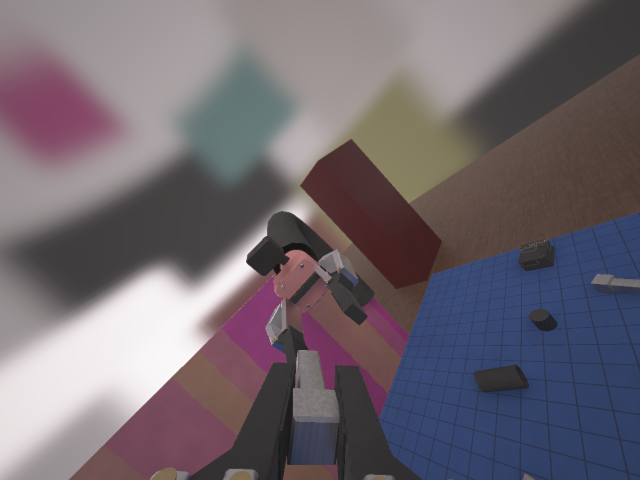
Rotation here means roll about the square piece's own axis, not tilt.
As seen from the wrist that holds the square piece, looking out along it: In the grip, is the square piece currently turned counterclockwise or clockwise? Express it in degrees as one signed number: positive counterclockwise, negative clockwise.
-4.7
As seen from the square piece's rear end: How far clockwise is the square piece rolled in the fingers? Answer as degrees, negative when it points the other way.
4.7
